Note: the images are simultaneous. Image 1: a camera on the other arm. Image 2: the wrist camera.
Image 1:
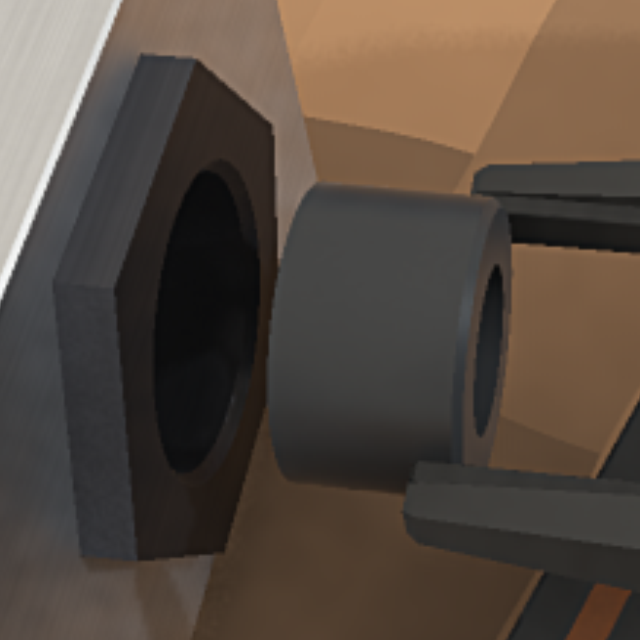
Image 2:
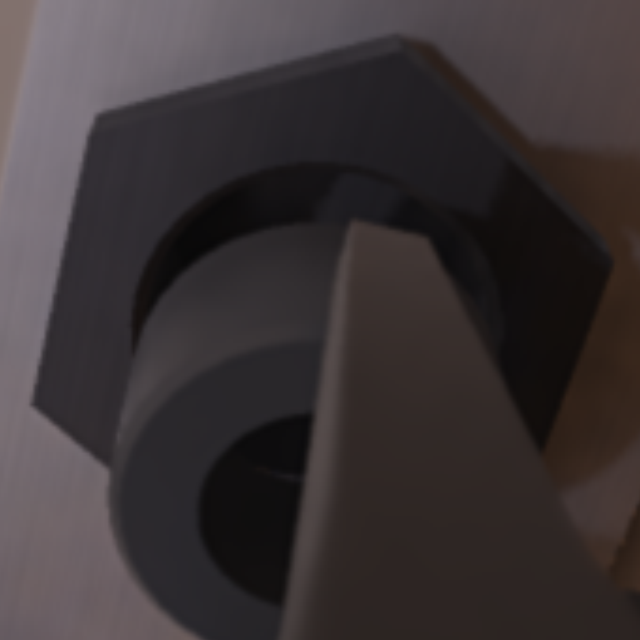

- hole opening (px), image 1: (211, 324)
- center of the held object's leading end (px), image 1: (311, 332)
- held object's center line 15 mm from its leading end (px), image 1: (483, 350)
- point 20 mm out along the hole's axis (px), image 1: (439, 346)
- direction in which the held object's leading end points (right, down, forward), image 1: [-0.99, -0.10, 0.09]
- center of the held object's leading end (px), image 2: (315, 393)
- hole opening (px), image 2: (316, 337)
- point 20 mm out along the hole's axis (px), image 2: (318, 478)
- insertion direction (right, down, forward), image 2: [0.04, -0.35, 0.93]
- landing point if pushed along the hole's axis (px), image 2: (315, 337)
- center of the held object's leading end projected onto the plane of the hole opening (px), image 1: (211, 323)
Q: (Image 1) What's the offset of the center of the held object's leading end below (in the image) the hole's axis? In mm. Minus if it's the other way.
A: -0.1
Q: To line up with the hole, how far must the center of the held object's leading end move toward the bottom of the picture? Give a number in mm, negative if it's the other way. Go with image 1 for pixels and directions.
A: 0.1
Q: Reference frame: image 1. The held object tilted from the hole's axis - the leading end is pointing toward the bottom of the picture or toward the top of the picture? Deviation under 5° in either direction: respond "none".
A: none
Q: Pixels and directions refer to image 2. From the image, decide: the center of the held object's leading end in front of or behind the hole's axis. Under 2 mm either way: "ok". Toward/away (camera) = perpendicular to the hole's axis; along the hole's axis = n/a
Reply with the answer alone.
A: ok
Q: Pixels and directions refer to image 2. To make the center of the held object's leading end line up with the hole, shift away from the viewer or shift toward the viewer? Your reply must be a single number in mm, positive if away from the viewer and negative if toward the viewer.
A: 0.0
